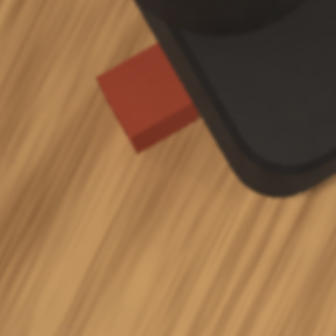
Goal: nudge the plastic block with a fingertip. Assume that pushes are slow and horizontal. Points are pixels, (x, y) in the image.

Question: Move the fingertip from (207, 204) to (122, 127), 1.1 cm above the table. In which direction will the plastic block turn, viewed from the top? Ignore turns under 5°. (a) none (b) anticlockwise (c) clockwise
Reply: c
